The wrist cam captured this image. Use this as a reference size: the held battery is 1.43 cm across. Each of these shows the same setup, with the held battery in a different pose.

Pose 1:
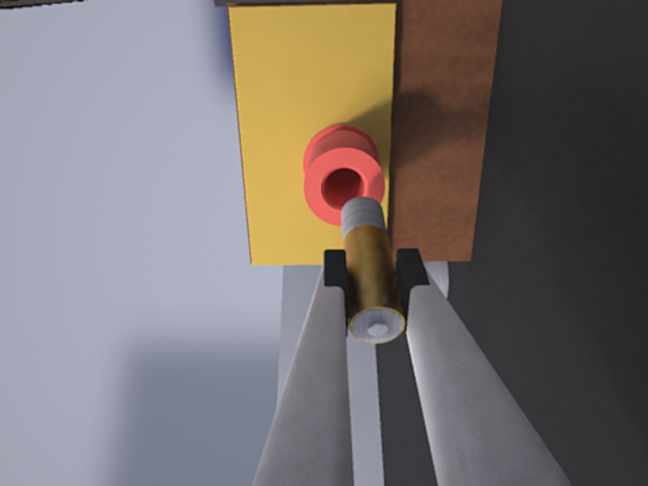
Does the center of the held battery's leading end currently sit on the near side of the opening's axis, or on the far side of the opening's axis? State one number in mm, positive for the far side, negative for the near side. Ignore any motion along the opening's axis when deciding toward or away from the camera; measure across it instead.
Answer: 5
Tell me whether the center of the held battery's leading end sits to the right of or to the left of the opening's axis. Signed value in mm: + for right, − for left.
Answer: 5
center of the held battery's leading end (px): (362, 213)

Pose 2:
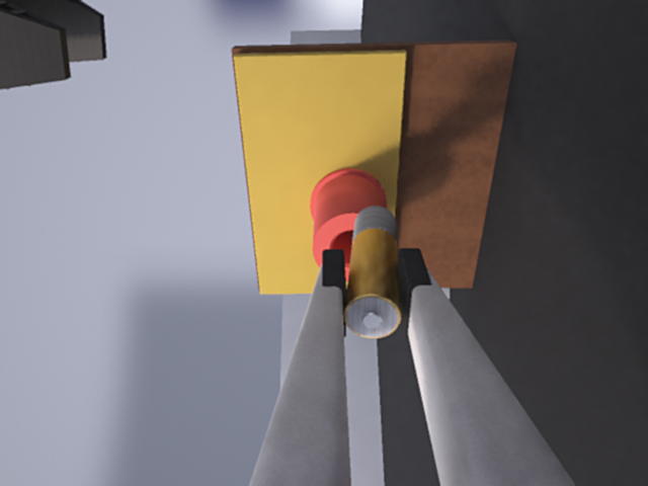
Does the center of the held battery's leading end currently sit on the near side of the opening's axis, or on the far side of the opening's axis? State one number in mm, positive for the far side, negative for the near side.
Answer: -13
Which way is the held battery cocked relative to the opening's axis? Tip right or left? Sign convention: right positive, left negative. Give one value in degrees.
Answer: 6
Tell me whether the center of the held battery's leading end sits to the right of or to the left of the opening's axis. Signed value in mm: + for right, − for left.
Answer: 9
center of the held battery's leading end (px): (375, 224)

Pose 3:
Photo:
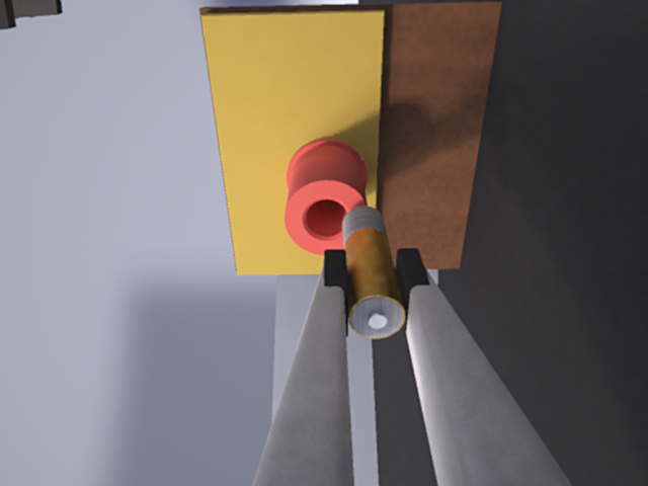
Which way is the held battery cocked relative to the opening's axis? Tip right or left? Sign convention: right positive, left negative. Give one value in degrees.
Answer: 0
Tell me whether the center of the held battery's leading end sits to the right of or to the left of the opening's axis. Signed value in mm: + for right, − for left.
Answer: 13
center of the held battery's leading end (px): (363, 223)

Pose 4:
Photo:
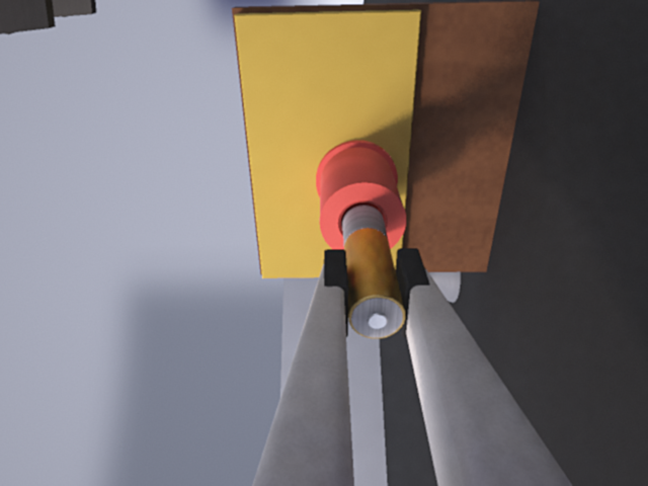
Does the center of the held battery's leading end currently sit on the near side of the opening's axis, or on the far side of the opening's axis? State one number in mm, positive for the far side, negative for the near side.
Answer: 0
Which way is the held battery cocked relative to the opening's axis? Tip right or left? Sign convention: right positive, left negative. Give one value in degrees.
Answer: 0
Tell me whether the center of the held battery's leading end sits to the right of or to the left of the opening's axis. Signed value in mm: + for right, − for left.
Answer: 0
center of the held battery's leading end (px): (363, 223)

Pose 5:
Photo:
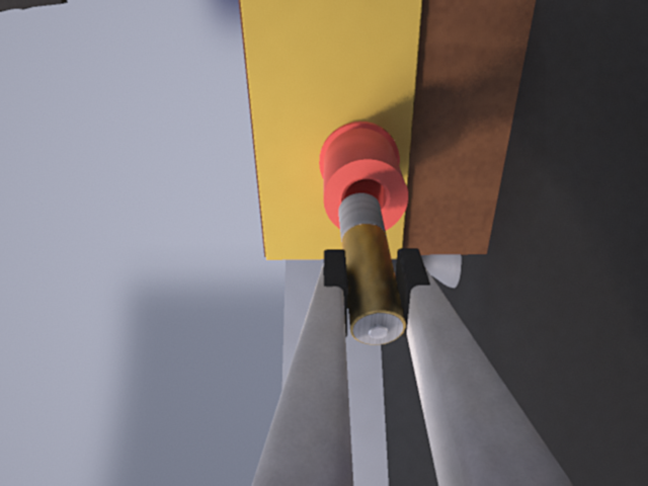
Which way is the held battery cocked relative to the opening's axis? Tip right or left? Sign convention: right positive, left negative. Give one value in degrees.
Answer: 0
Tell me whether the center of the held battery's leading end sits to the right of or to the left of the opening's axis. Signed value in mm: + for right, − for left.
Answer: -3
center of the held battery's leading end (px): (359, 210)

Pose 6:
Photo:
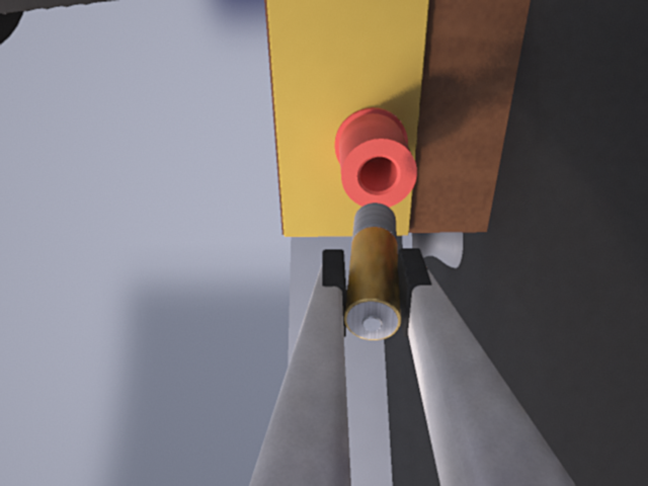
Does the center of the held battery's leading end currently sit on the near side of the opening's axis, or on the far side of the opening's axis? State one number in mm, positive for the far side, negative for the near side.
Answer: 3
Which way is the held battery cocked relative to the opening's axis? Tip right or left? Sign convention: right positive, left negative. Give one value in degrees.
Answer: 6
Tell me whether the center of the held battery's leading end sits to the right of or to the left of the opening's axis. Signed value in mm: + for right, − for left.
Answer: -5
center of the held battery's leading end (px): (375, 220)

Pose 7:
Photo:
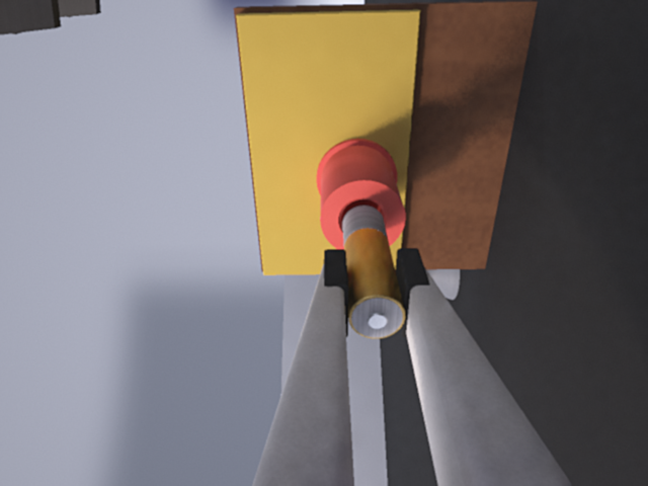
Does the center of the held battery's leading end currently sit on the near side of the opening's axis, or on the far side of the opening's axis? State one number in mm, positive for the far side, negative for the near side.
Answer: 0
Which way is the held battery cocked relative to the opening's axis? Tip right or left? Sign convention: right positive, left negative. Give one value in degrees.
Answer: 0
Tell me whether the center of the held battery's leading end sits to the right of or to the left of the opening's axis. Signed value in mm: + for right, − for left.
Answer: 0
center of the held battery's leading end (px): (363, 223)
